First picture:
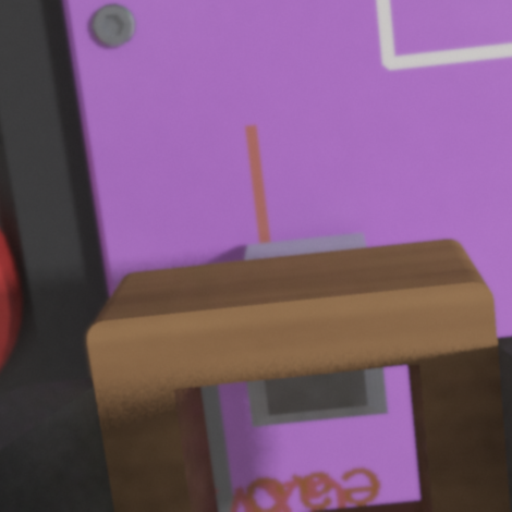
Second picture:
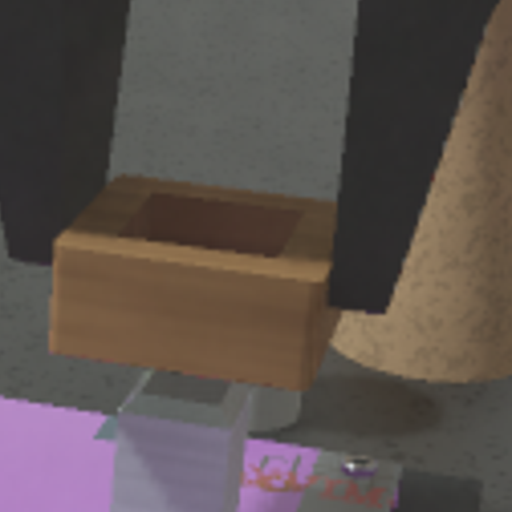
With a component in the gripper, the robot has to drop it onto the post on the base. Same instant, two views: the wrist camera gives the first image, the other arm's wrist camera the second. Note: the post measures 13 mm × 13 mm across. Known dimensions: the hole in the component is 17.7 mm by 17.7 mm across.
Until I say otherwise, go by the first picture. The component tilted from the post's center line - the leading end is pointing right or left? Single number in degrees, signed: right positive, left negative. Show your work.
Leading end at x=308, y=415
10 mm back along its center line: x=309, y=472
If it were straight, that would be at x=308, y=473
The difference has a component of 0.4 px right
At about 13.16 px/mm, that's 0.4 / 13.16 = 0.0 mm
Its rear end leans asin(0.0 / 10) = 0° that way
Answer: 0
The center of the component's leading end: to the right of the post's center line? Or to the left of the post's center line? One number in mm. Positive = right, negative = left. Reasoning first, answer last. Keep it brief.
Leading end at x=308, y=415, post at x=312, y=364
Gap along the axis ≈ 6.3 mm
Pushed straight on, it lands at x=308, y=386
Its miss has a component of 4.9 px left
Scale that way ≈ 10.83 px/mm
Offset = 4.9 / 10.83 = 0.5 mm
Answer: -0.5
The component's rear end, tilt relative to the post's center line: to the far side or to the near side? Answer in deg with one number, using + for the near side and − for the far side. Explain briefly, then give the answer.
If it were straight, the component would be seen about 25° from end-on
It's seen about 25° from end-on
Its rear end leans 25 - 25 = 0°
Answer: 0
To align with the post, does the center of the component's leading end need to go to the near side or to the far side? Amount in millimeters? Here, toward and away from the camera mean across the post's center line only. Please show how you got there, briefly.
The first picture: leading end at x=308, y=415, post at x=312, y=364
The second picture: leading end at x=202, y=328, post at x=188, y=384
Let g be the gap along the axis, d the offset away from the first picture's camera, and s the offset to the right in the first picture
s ≈ -0.5 mm
In the first picture it looks 4.4 mm out along the axis: 0.38 g + 0.93 d + 0.01 s = 4.4
In the second picture it looks 6.6 mm out along the axis: 0.92 g + 0.37 d + 0.1 s = 6.6
Solving: g = 6.4 mm, d = 2.1 mm
Answer: Near side, 2.1 mm
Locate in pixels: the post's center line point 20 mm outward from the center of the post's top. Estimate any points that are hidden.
x=314, y=470
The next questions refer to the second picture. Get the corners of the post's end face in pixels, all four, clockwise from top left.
x=157, y=364, x=235, y=376, x=219, y=406, x=139, y=393
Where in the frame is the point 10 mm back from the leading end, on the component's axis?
x=210, y=245
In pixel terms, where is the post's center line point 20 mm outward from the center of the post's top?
x=204, y=218
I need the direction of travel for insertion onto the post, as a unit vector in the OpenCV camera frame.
[-0.05, 0.89, 0.46]
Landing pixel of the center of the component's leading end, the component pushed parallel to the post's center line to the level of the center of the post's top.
x=197, y=379
